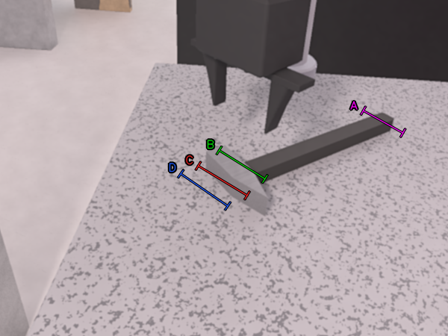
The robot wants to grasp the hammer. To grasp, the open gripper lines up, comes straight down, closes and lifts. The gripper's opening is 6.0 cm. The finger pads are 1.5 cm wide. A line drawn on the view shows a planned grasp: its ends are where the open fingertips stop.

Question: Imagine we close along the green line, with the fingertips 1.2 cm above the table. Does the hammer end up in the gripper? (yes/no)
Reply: yes
